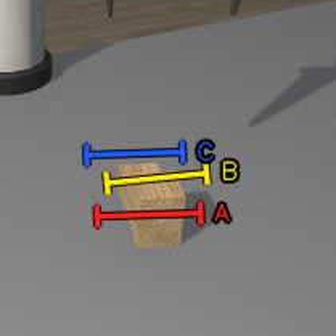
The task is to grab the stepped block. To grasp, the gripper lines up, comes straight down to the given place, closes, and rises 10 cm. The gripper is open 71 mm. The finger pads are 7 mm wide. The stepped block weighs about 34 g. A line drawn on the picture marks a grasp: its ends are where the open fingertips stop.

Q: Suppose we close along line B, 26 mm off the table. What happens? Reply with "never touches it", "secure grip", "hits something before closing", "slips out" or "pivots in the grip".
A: never touches it
